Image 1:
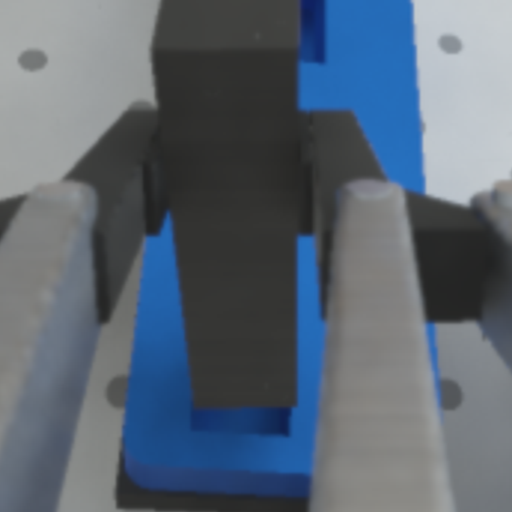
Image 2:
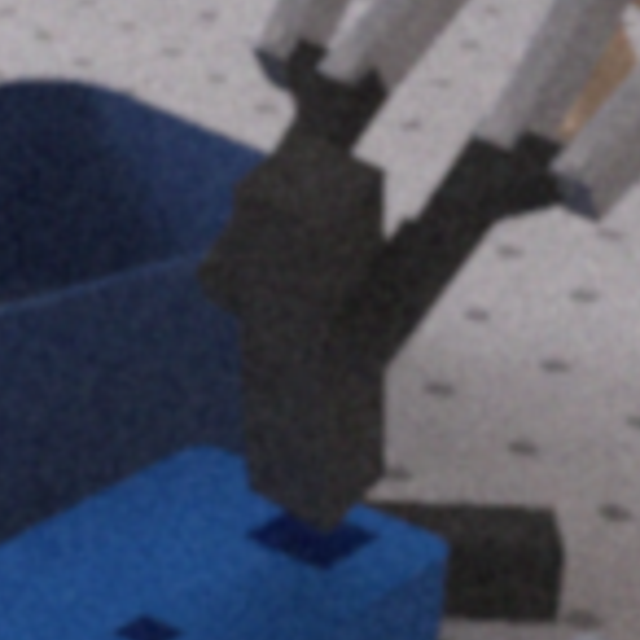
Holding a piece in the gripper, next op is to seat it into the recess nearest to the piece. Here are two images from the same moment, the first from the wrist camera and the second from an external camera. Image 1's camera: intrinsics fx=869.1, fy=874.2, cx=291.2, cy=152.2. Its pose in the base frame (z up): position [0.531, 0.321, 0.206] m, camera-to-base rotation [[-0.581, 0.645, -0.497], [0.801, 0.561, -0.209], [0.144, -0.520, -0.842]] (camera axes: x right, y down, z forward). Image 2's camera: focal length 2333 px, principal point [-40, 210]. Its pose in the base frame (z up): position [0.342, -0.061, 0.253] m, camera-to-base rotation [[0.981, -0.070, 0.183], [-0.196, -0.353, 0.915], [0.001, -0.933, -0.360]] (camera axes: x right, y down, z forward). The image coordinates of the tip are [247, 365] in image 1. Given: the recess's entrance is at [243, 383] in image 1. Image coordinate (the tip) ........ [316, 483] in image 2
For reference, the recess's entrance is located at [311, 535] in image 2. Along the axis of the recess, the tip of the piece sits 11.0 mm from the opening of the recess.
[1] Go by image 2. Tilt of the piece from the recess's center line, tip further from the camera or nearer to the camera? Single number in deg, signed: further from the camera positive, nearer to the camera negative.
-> 20
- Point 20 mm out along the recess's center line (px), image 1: [254, 349]
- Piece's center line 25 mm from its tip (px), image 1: [242, 271]
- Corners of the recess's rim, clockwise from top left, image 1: [197, 332], [292, 339], [290, 436], [189, 430]
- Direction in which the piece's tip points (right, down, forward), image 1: [0.00, 0.77, 0.64]
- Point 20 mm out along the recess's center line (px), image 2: [317, 439]
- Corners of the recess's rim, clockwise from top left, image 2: [240, 536], [300, 501], [383, 535], [323, 572]
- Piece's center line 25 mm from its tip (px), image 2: [314, 387]
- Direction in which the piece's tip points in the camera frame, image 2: [0.11, 0.76, 0.64]
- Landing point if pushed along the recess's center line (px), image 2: [313, 536]
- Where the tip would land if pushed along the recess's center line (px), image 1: [241, 383]

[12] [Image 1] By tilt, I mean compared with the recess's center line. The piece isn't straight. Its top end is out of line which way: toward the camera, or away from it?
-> away

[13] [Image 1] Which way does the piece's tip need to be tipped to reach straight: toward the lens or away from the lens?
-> Away from the lens, by 16°.

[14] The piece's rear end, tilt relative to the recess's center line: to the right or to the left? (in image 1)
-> Left
